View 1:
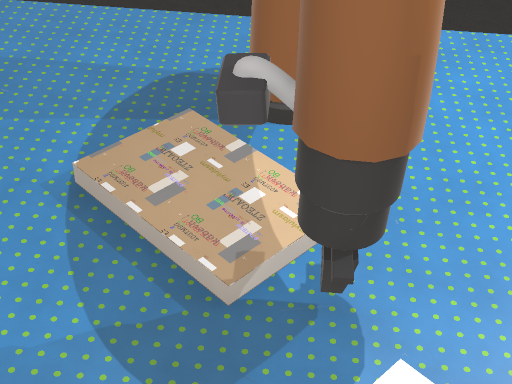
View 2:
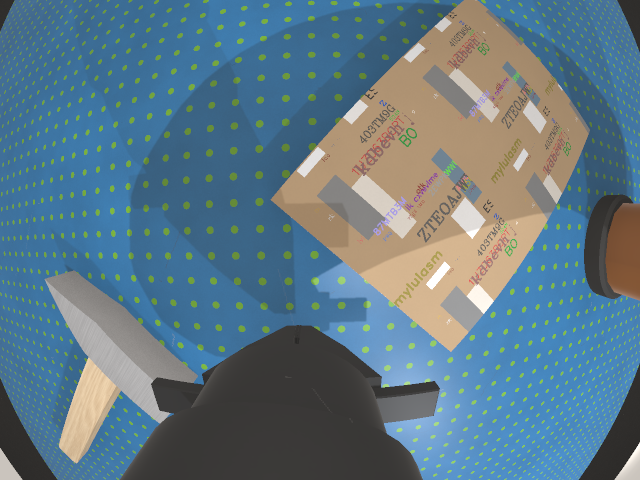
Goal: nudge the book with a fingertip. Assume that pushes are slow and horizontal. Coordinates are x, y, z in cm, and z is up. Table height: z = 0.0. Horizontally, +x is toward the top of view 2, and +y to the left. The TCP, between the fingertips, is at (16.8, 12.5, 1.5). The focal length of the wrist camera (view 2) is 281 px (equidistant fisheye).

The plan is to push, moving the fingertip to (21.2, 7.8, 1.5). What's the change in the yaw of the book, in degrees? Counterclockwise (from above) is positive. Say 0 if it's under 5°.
0

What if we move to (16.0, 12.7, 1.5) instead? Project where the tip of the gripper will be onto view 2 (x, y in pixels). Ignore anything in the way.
(297, 351)
